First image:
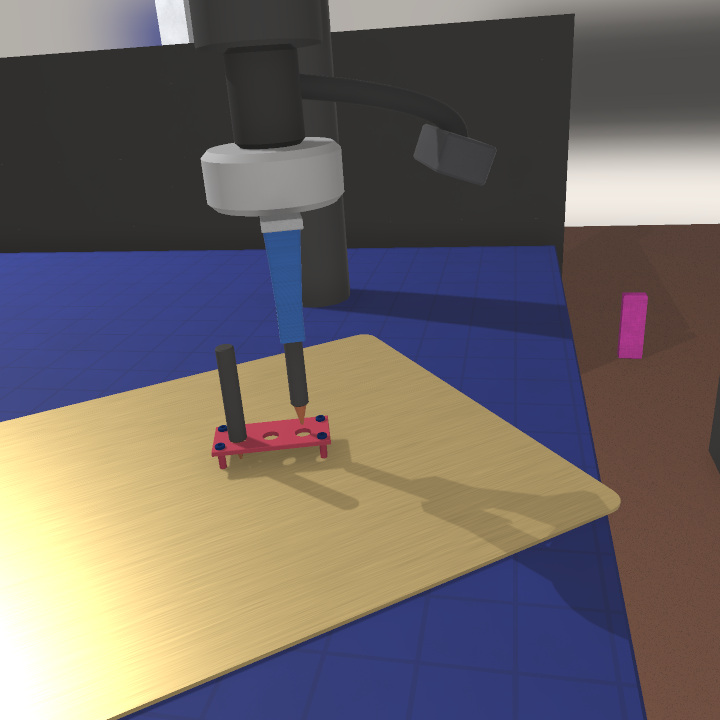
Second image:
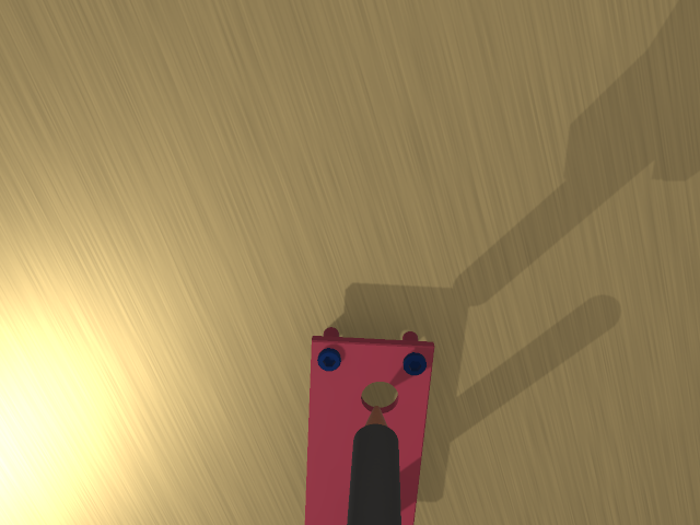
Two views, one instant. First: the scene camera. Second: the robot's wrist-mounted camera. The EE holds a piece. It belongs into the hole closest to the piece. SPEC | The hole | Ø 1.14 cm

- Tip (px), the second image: (376, 408)
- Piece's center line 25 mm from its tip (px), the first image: (298, 390)

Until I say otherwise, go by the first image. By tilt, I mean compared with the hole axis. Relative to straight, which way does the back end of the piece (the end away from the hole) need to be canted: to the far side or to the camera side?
Camera side

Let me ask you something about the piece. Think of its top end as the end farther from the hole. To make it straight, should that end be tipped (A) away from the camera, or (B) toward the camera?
B

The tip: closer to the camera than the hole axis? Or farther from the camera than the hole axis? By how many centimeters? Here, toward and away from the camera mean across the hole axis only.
0.12 cm farther

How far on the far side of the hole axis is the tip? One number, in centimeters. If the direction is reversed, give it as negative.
0.12
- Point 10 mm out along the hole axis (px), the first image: (301, 419)
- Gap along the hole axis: 0.56 cm
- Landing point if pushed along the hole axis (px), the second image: (376, 397)
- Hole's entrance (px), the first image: (303, 432)
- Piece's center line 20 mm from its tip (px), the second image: (375, 451)
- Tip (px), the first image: (302, 424)
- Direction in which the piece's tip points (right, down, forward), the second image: [0.05, -0.36, 0.93]
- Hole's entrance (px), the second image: (379, 397)
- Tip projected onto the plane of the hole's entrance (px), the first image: (303, 431)
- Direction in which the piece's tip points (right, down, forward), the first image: [0.07, 0.93, 0.35]
